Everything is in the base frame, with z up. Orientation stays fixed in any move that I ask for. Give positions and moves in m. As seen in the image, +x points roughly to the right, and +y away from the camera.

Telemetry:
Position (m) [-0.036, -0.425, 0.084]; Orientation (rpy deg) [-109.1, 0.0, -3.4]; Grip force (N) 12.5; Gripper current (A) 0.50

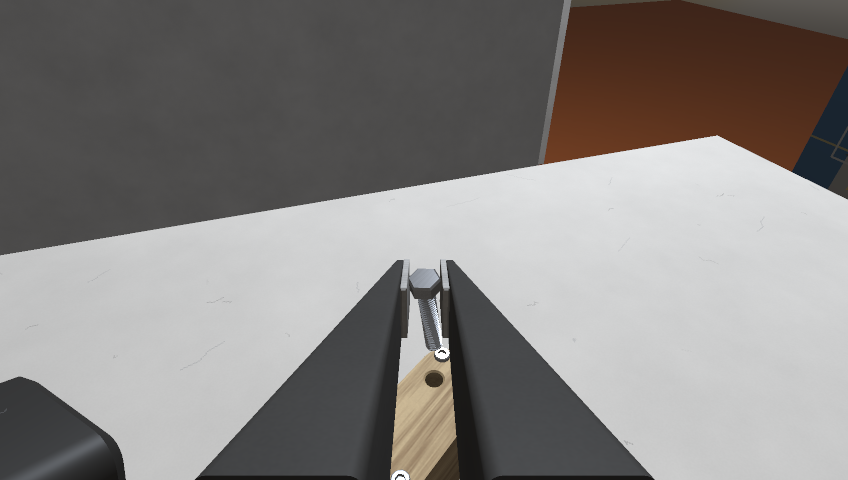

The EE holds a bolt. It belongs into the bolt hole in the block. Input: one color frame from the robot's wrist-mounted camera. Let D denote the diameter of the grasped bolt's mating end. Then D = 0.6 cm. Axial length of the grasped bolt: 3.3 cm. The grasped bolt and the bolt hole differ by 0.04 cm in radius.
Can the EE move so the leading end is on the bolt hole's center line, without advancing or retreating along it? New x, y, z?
[-0.036, -0.425, 0.084]
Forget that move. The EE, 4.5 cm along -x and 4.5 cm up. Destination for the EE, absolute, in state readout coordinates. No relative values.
[-0.081, -0.425, 0.129]
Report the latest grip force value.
12.5 N
